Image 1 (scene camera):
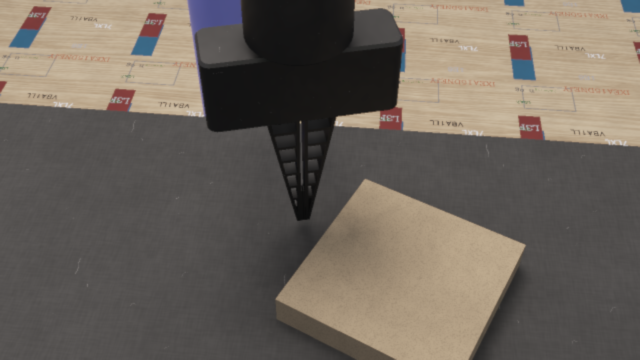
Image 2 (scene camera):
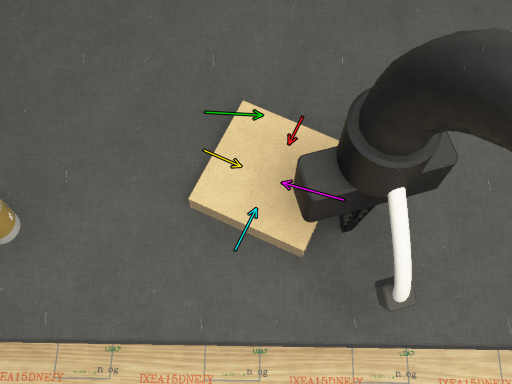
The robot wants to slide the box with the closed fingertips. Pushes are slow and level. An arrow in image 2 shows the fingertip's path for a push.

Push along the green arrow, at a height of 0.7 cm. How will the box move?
It slides, and turns clockwise by about 15° (seen from above).
